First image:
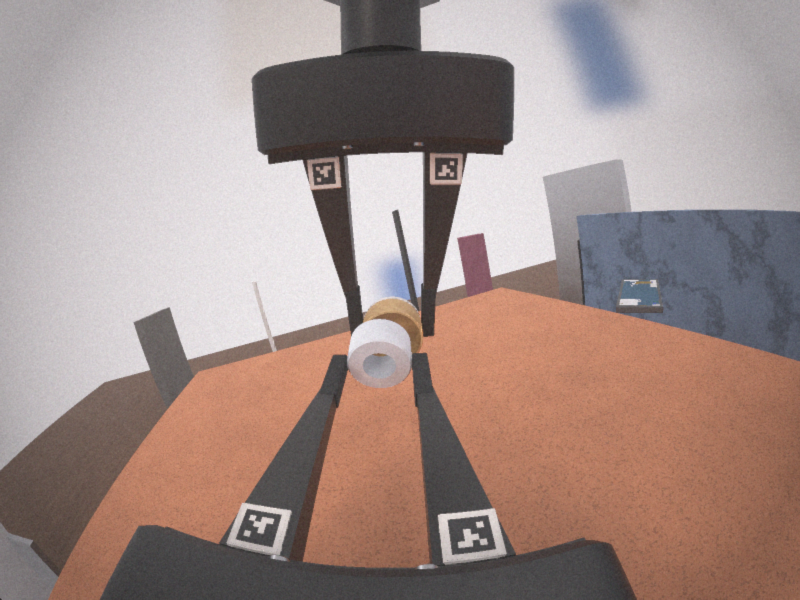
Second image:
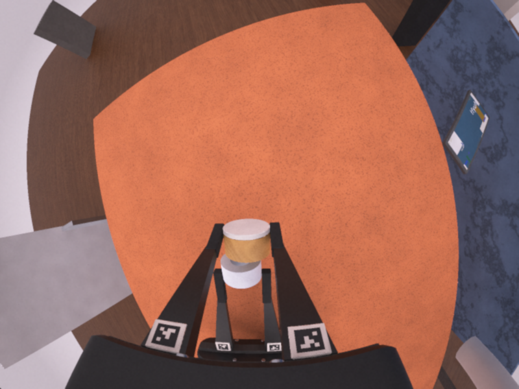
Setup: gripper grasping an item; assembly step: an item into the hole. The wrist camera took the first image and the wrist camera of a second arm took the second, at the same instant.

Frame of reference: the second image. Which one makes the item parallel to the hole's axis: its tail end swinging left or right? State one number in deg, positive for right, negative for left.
-1
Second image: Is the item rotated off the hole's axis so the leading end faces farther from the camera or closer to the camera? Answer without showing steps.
Closer
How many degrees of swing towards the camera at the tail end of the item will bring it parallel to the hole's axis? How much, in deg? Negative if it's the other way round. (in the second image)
7
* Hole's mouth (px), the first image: (391, 339)
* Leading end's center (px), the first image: (380, 344)
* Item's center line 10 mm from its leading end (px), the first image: (379, 355)
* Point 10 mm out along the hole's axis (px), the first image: (391, 347)
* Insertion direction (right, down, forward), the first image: [-0.02, -0.36, 0.93]
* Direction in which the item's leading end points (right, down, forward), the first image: [-0.03, -0.47, 0.88]
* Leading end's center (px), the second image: (240, 259)
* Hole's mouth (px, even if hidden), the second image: (247, 251)
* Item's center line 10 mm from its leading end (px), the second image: (241, 268)
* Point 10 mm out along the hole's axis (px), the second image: (248, 261)
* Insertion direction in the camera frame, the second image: [-0.03, -0.98, -0.20]
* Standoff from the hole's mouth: 7.6 mm
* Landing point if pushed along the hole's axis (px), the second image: (240, 252)
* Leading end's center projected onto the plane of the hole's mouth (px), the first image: (381, 338)
